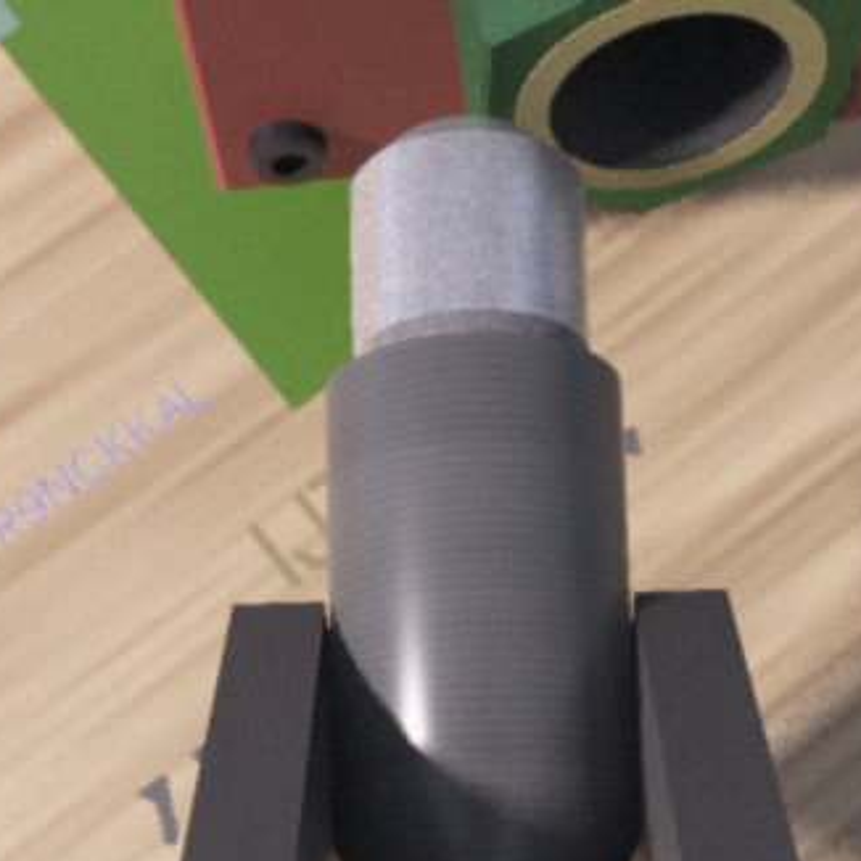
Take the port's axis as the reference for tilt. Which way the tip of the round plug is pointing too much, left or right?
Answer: It points too much to the right.

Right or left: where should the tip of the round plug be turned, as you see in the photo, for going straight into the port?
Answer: left

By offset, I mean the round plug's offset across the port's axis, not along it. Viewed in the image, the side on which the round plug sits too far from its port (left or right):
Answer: Left

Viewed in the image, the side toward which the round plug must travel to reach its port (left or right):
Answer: Right
